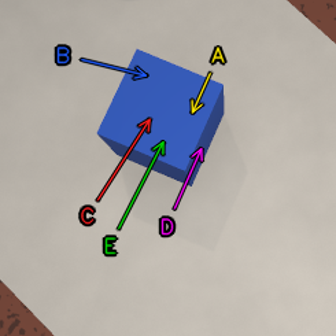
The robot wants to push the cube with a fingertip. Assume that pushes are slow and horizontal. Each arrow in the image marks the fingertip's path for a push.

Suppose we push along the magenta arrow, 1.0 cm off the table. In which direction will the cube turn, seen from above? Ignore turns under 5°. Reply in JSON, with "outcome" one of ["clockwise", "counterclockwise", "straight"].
{"outcome": "counterclockwise"}

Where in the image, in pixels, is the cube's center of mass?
[166, 122]

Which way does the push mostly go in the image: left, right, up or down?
up

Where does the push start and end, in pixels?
From [174, 208] to [201, 148]
